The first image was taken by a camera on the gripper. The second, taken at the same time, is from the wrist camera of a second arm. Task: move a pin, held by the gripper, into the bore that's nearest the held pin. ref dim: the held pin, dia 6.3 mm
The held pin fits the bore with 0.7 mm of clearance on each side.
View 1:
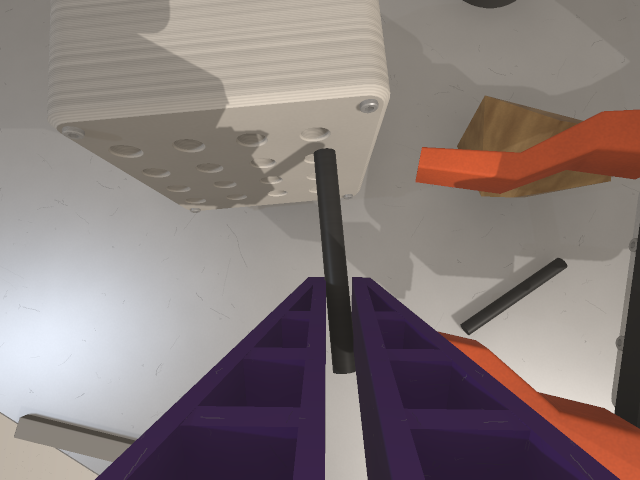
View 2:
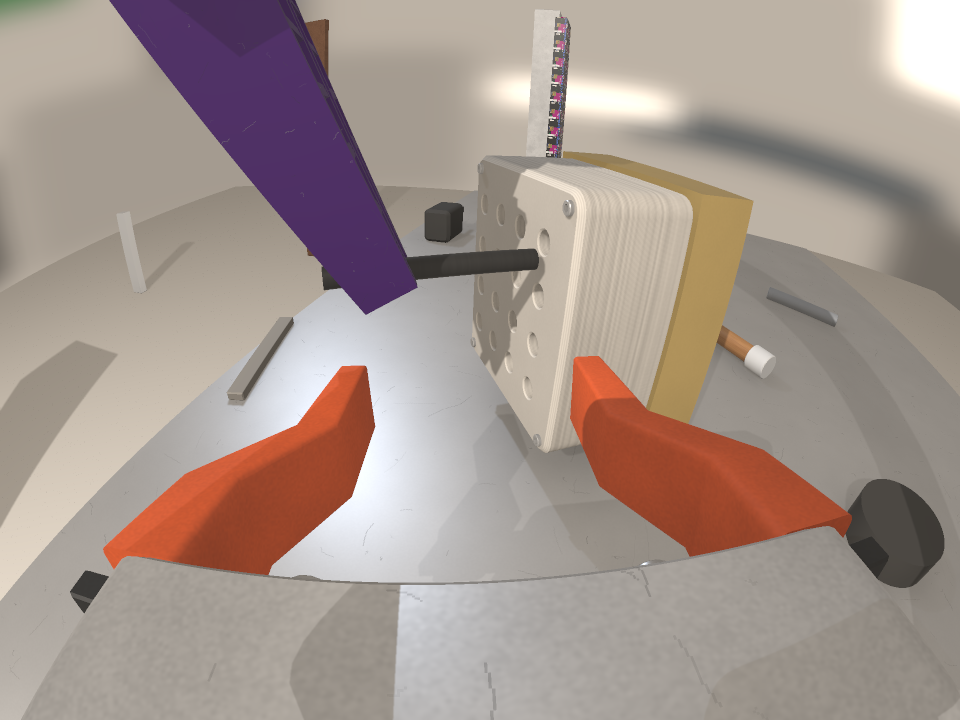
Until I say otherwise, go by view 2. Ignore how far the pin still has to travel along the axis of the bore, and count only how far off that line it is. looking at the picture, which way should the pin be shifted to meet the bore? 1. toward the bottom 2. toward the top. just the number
2
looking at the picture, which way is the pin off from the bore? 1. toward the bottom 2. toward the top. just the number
1
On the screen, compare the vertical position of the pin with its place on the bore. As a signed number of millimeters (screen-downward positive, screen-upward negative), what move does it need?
-4.8 mm
